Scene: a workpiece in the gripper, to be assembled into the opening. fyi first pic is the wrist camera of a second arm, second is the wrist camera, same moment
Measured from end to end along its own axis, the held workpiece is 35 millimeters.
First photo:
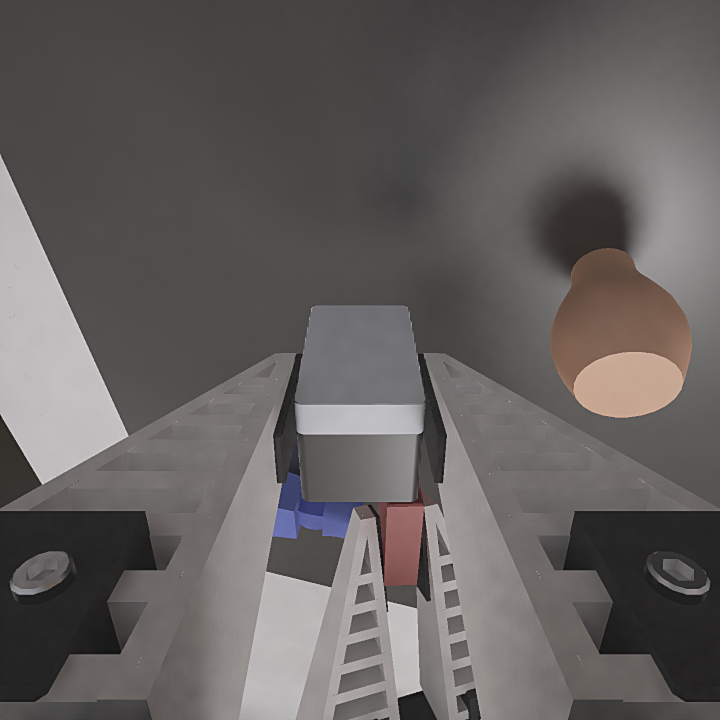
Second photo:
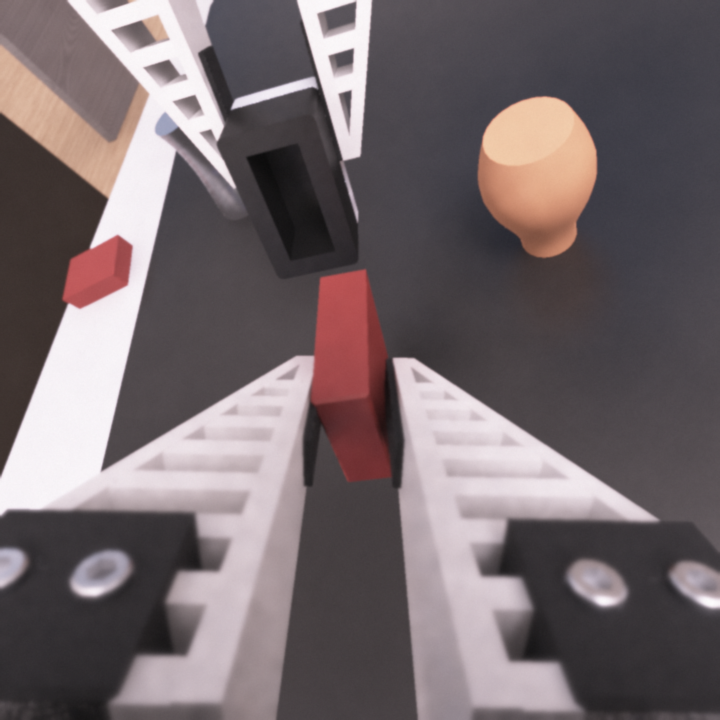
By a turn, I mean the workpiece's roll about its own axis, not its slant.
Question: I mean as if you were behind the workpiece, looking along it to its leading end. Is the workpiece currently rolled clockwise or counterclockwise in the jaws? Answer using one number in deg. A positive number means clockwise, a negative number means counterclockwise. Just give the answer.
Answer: -13.4

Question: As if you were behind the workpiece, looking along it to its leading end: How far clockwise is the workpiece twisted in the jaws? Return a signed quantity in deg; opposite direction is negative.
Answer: -13.4

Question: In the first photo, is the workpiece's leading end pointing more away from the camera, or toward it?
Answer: Toward
